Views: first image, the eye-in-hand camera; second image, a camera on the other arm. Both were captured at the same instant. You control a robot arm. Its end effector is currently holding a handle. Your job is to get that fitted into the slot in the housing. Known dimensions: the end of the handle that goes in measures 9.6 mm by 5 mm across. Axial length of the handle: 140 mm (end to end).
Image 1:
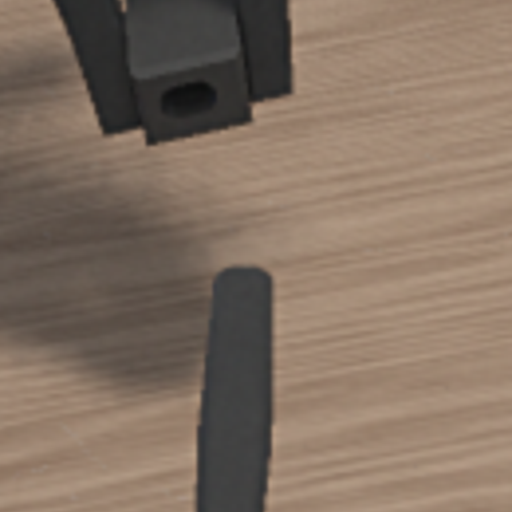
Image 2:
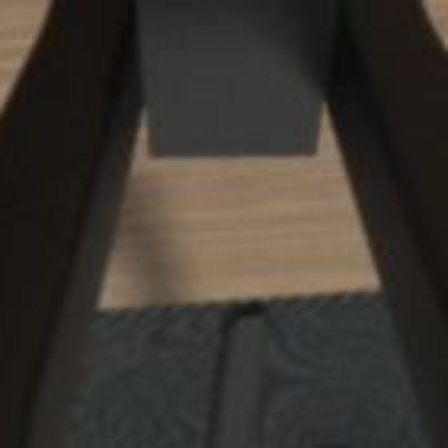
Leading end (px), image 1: [244, 274]
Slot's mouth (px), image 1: [188, 100]
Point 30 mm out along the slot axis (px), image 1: [198, 178]
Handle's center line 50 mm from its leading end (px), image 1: [235, 415]
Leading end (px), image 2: [249, 310]
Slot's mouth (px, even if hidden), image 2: [224, 115]
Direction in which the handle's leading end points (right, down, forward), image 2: [0.06, -0.80, -0.59]
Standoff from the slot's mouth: 62.5 mm
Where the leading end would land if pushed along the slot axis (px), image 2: [264, 113]
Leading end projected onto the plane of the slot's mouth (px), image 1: [215, 95]

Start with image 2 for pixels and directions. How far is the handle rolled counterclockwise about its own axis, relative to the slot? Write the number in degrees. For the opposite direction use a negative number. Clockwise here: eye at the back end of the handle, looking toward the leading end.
-12

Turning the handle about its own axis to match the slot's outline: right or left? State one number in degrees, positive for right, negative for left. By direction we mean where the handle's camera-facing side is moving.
-12

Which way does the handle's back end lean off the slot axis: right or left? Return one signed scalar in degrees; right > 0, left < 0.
-3

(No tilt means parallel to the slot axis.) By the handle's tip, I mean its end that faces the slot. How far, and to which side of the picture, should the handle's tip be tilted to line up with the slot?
3° to the left

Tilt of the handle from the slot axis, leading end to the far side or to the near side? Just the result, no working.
Far side

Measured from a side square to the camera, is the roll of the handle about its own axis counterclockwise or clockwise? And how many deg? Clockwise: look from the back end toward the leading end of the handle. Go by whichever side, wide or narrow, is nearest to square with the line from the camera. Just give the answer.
Clockwise, 22°

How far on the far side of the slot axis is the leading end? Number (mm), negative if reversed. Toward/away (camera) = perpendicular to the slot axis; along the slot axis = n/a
0.7
